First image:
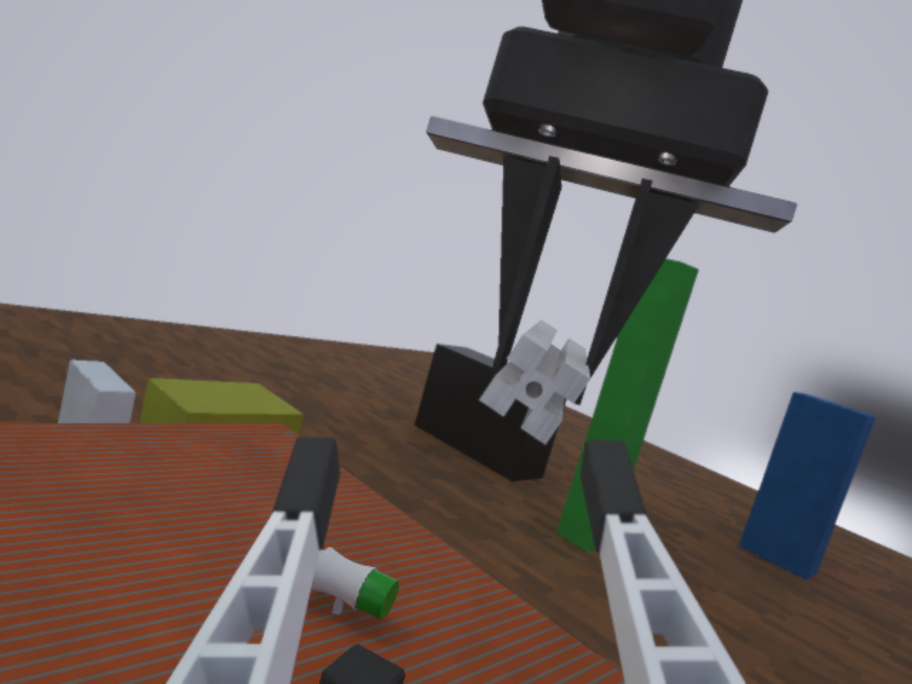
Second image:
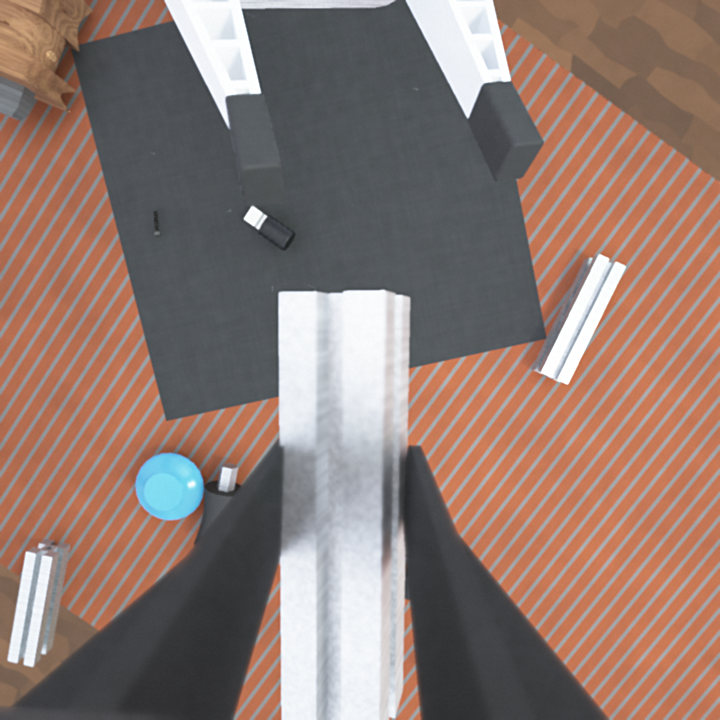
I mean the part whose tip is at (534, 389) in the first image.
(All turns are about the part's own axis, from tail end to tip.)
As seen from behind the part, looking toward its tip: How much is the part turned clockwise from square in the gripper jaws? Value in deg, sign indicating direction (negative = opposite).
-17

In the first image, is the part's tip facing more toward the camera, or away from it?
Toward

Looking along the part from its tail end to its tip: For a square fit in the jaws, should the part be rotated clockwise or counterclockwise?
Clockwise

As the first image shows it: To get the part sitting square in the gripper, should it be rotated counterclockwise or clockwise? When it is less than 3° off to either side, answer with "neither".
Counterclockwise
